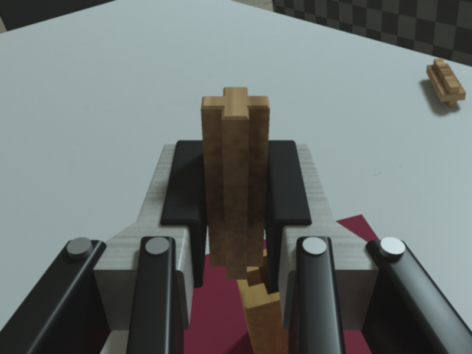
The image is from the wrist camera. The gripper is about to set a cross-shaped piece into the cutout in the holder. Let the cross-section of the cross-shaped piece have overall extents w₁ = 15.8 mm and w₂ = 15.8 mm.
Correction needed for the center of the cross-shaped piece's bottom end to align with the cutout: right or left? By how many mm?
9.8 mm right
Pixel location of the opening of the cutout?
(270, 273)
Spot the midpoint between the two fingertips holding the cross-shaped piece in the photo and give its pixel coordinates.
(235, 172)
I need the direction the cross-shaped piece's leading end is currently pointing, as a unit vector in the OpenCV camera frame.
[0.01, 0.80, 0.60]
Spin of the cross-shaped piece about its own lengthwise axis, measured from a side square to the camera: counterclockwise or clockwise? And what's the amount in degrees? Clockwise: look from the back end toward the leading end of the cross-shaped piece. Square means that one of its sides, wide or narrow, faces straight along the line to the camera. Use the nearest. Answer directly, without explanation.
0 degrees
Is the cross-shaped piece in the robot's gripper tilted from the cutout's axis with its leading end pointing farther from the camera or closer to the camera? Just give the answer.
farther
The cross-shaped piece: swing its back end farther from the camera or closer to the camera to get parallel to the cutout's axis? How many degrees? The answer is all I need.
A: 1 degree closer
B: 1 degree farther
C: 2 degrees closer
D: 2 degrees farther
D
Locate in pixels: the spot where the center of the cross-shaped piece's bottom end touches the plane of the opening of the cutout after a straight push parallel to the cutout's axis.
(241, 281)
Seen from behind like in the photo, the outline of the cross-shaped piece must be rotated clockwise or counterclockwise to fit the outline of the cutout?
counterclockwise
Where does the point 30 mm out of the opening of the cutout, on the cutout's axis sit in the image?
(259, 201)
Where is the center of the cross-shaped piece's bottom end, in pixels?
(236, 260)
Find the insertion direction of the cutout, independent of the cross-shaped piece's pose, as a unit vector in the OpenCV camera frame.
[0.15, 0.80, 0.58]
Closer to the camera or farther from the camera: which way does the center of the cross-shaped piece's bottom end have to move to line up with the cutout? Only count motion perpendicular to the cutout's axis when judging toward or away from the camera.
farther
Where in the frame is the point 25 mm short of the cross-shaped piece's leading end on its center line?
(236, 197)
